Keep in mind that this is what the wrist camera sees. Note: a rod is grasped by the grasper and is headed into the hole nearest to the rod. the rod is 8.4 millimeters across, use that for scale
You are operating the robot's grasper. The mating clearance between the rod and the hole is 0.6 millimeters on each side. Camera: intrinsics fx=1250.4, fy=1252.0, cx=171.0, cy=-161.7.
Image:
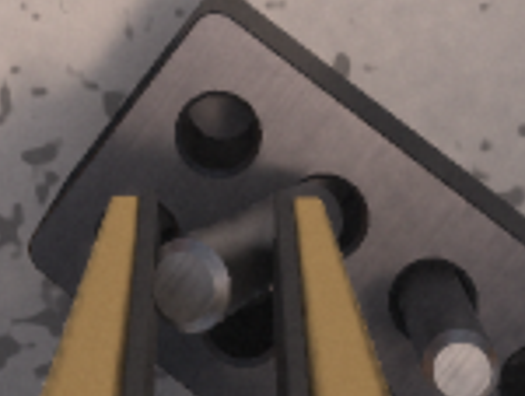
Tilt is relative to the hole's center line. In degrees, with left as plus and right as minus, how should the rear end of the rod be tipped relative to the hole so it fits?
-17.4°
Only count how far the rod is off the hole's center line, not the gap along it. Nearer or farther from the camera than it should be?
nearer
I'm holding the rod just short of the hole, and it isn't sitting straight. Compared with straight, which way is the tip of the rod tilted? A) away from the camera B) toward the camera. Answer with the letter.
A
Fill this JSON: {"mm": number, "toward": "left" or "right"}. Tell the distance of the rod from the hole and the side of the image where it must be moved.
{"mm": 1.7, "toward": "right"}
